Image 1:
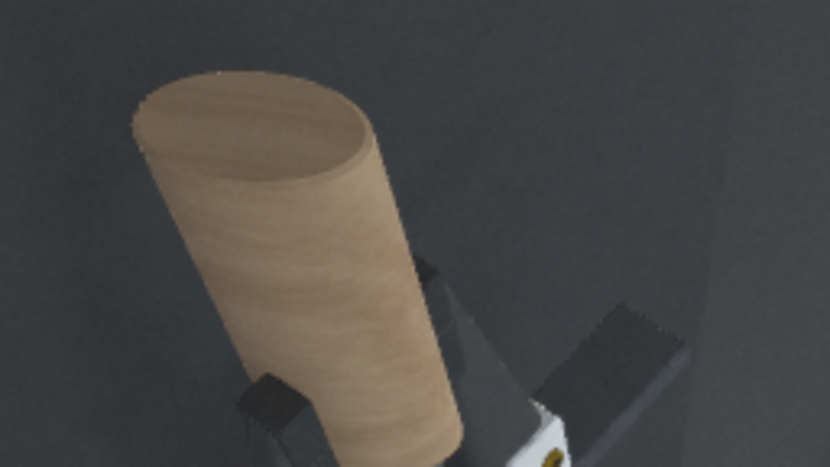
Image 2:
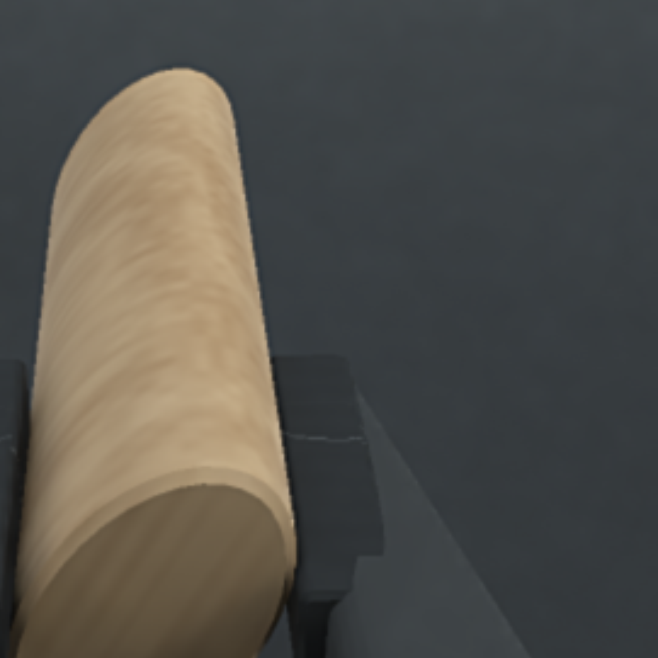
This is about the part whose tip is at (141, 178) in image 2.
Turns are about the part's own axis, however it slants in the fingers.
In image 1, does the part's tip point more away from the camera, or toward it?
toward
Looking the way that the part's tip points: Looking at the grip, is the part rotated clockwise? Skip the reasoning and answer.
yes
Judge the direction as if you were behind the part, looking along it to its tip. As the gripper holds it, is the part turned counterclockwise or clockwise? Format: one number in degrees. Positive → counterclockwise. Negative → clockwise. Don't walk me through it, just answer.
-27
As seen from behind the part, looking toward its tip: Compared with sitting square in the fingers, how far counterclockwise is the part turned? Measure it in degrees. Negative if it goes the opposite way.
-27
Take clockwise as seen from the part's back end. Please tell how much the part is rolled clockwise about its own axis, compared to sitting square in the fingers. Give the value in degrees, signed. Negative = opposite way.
27
